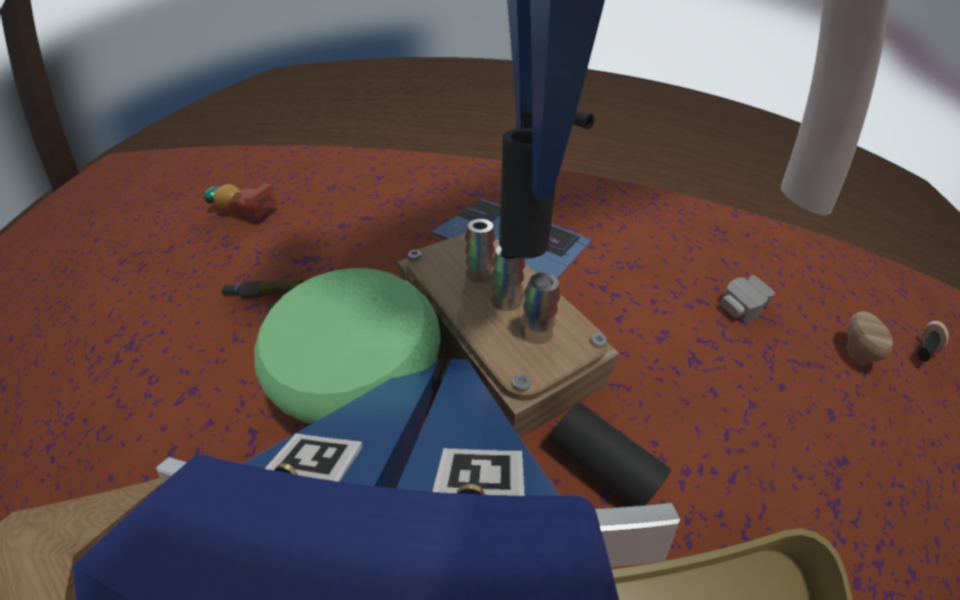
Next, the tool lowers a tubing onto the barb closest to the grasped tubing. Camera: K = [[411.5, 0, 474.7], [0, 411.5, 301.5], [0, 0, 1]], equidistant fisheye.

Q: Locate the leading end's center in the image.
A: [523, 244]
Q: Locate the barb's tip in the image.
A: [509, 251]
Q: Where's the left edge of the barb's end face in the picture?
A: [496, 250]
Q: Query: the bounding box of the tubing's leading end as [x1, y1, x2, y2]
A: [499, 230, 548, 259]
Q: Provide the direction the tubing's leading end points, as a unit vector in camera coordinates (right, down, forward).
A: [0.00, 0.73, 0.68]
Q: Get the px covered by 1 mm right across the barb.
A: 2.6
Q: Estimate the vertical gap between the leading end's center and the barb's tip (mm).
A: 2.5 mm
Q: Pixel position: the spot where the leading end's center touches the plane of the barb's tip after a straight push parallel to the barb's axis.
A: [523, 249]
